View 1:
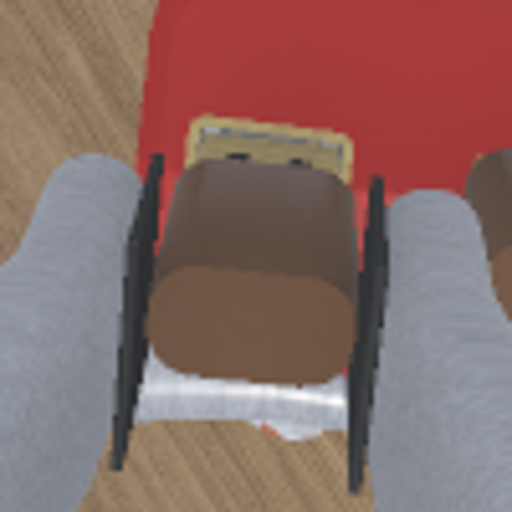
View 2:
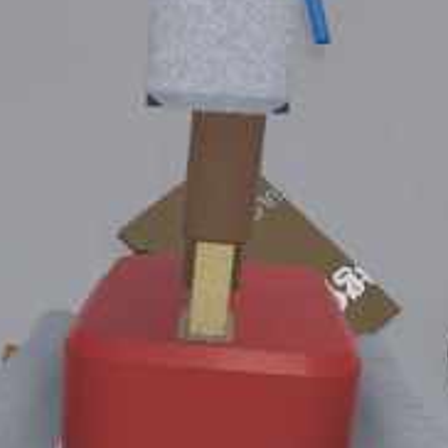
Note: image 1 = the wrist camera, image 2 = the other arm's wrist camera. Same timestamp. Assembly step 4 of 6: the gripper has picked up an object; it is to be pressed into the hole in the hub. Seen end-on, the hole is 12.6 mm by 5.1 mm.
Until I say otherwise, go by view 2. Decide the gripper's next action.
It's lined up and straight, so push it straight in.
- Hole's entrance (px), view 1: (268,162)
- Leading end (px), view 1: (268,162)
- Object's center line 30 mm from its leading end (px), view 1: (254,296)
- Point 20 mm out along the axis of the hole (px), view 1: (260,240)
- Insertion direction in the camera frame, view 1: [0.06, -0.44, 0.90]
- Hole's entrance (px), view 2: (206,324)
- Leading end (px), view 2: (206,323)
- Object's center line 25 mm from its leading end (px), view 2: (226,132)
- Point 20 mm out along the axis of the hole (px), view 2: (218,172)
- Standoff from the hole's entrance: 0.2 mm
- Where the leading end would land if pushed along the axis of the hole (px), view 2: (206,324)
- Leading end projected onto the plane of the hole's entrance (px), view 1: (268,162)

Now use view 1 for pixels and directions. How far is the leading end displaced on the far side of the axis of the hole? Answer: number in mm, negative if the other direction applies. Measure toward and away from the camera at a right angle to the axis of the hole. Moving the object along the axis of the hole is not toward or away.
0.0

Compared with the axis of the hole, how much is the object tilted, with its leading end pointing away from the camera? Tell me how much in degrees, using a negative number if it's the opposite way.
-1
